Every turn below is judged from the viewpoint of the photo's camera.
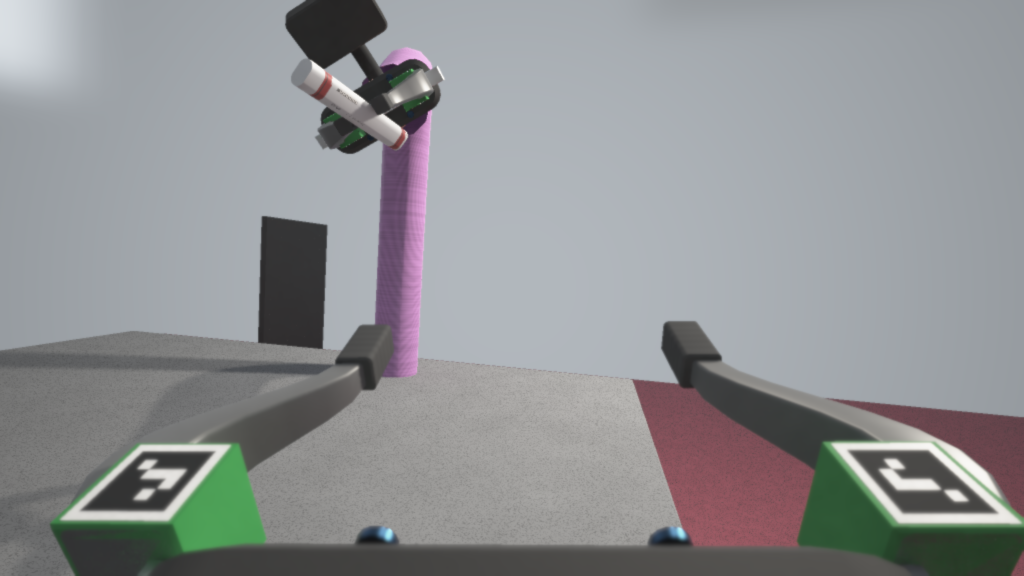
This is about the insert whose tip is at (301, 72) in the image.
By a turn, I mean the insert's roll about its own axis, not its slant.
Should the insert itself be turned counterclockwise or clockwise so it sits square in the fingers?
clockwise
